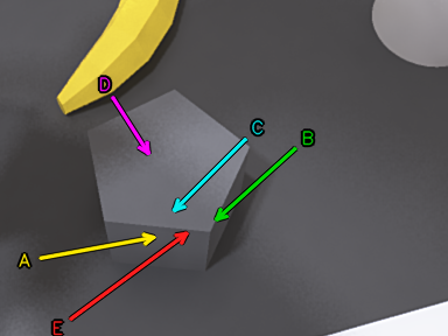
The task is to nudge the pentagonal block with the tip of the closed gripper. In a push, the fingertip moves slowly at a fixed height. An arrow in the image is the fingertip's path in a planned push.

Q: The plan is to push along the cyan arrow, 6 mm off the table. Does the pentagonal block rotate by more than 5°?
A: Yes
